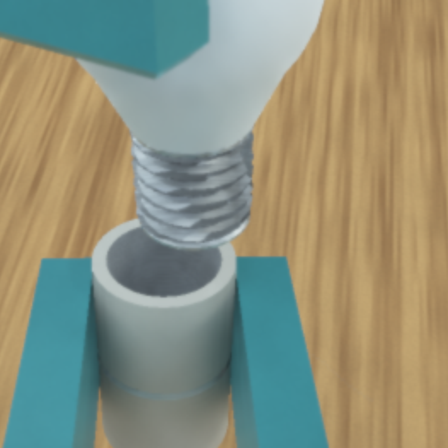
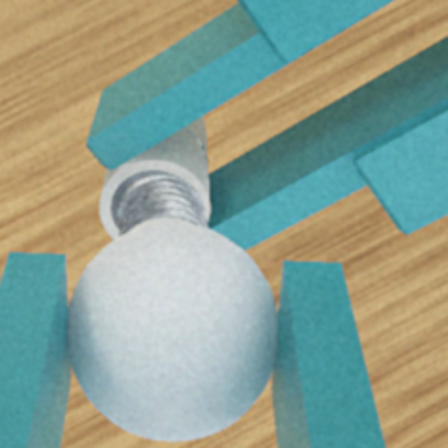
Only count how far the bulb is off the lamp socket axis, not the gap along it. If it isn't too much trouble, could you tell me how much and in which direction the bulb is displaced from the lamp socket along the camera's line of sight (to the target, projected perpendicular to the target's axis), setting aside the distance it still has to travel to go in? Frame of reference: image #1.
4.3 mm toward the camera

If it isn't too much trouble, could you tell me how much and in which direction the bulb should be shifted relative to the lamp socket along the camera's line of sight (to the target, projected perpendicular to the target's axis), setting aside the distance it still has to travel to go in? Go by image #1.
4.3 mm away from the camera

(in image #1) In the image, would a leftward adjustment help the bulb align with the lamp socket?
Yes

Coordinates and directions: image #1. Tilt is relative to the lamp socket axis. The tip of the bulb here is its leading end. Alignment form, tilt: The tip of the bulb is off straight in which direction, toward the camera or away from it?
The tip is off straight by 4° away from the camera.

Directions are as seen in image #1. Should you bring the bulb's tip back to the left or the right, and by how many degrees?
The left, 2°

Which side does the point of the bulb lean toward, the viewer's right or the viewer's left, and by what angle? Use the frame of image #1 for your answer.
The viewer's right, 2°
